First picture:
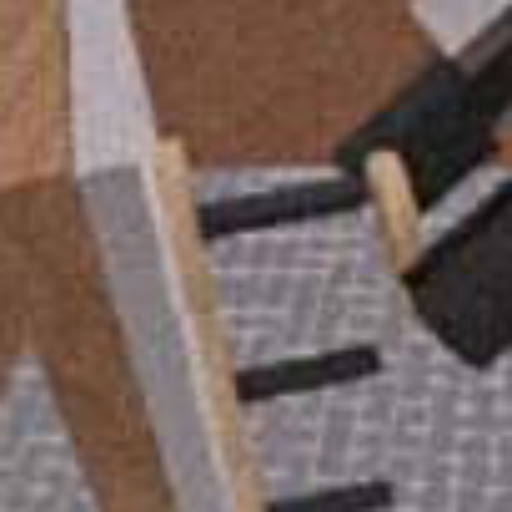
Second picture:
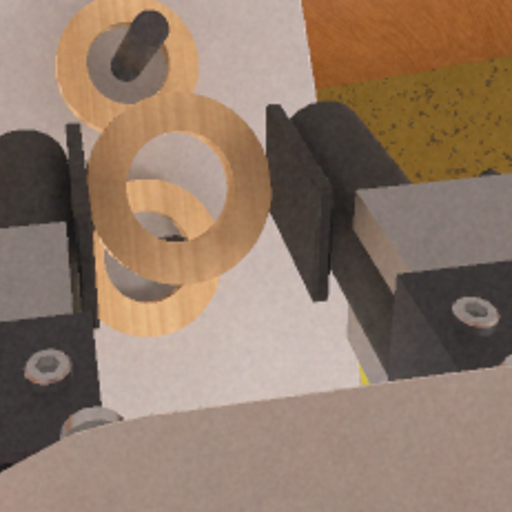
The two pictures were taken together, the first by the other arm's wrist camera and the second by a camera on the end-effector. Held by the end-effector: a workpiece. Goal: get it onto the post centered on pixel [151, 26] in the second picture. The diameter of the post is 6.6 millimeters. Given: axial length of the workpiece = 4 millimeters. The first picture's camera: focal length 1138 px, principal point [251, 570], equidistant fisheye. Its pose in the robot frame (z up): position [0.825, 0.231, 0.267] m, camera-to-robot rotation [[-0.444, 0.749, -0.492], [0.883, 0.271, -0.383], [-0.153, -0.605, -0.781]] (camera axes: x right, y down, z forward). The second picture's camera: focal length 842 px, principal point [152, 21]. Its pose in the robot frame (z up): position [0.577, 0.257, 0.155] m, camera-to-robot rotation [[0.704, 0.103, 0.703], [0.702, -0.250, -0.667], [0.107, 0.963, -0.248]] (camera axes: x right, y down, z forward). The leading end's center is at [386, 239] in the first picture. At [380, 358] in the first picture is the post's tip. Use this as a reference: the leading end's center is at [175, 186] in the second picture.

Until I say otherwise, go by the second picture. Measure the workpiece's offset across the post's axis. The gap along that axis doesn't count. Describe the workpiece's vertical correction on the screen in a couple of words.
Move it up
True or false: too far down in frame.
True
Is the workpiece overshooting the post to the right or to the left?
right
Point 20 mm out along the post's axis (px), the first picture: [480, 338]
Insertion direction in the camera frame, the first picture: [-0.98, 0.21, 0.03]
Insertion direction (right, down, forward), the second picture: [-0.17, 0.26, 0.95]
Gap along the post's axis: 3.4 mm
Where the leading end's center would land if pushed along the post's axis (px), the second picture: [171, 188]
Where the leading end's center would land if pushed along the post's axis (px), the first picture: [368, 242]
